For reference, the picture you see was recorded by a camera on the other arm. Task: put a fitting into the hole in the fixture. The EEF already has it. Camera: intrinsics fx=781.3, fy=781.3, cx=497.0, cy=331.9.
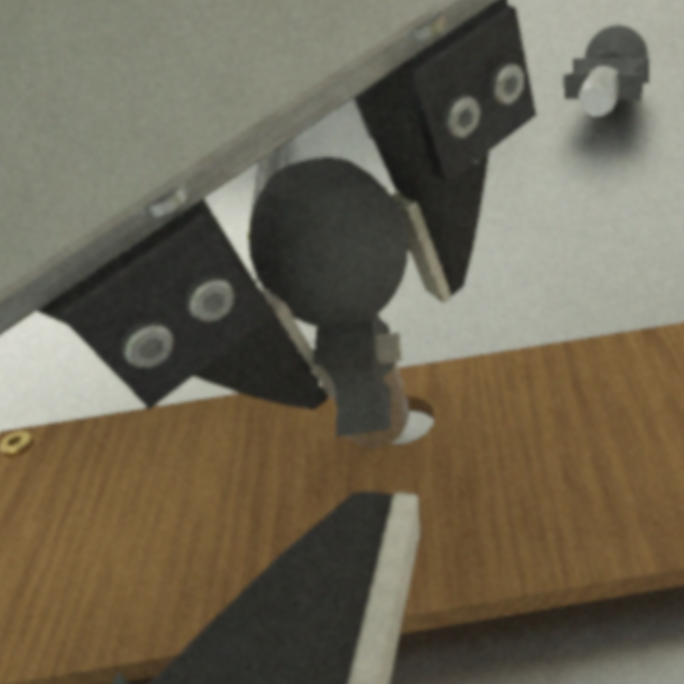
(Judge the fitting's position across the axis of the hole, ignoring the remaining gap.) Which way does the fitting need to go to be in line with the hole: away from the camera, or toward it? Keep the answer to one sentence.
It needs to go away from the camera.

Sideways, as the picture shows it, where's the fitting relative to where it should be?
Too far left

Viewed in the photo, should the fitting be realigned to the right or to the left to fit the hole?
Right
